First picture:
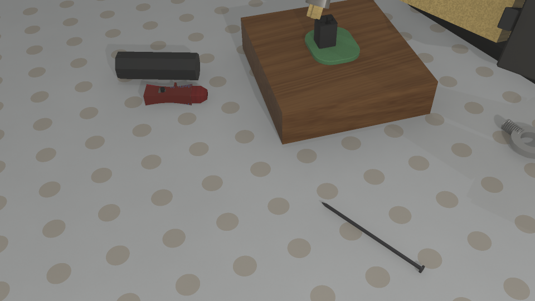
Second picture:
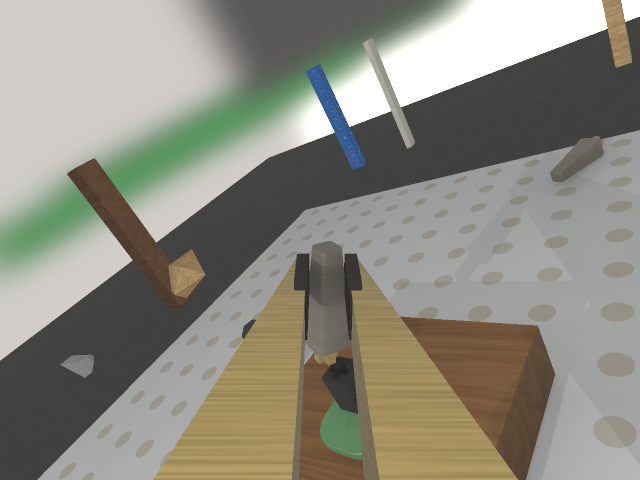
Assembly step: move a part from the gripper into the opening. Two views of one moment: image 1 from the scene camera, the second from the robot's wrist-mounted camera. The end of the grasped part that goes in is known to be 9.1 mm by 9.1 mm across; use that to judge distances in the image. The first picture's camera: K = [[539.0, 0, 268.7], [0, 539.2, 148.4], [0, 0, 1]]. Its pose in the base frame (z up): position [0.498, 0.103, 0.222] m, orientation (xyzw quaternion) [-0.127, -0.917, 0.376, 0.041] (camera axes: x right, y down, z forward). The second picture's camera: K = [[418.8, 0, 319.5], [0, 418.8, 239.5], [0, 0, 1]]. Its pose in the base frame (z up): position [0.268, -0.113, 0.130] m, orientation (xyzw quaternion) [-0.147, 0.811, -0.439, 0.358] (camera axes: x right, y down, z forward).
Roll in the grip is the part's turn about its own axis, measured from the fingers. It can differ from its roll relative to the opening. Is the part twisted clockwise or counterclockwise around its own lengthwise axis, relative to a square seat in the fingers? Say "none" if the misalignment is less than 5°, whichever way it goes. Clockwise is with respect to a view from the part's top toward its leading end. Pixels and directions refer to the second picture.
Counterclockwise
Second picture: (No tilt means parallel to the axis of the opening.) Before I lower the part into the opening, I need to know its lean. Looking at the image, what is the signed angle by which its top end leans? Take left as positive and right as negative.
-25°
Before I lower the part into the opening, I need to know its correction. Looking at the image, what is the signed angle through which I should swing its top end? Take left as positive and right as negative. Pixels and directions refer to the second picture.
25°
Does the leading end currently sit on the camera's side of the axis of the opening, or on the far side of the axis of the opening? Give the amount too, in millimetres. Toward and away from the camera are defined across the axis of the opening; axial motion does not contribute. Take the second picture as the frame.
Far side, 8.4 mm
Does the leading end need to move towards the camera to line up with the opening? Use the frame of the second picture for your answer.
Yes
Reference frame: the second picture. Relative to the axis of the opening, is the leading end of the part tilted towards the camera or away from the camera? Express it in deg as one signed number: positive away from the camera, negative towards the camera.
10
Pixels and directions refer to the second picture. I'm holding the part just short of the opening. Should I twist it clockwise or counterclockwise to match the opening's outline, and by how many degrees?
Counterclockwise, 21 degrees.
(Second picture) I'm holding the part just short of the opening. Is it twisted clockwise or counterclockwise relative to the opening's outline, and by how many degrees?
Clockwise, 21 degrees.
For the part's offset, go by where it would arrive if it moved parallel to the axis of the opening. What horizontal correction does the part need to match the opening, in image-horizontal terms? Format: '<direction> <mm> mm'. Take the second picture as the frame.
right 2.3 mm
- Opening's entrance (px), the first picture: (326,20)
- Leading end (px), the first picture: (313,17)
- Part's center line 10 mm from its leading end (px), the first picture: (317,2)
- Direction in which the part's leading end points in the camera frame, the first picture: [-0.26, 0.88, 0.39]
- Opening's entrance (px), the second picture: (339,369)
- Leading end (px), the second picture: (326,358)
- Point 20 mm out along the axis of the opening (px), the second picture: (317,332)
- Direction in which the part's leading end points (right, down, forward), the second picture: [0.00, 0.91, 0.41]
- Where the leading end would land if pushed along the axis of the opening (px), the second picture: (328,361)
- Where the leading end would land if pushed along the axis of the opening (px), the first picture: (312,20)
